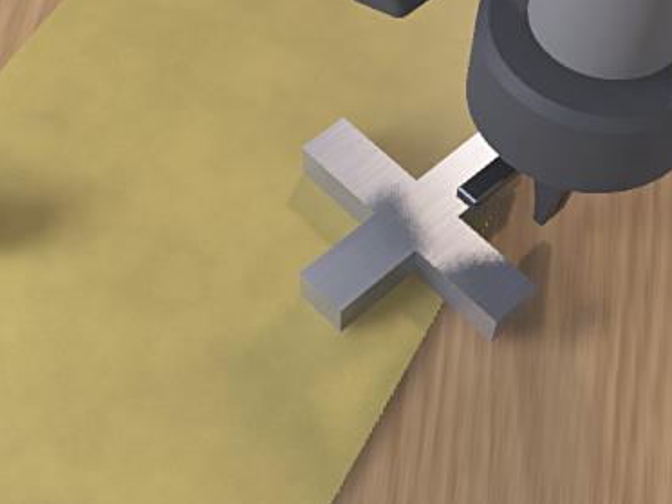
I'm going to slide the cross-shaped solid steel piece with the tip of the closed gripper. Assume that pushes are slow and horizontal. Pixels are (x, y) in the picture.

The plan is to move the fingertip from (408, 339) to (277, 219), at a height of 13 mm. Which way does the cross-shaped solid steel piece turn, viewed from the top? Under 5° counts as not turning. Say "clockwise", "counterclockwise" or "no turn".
clockwise
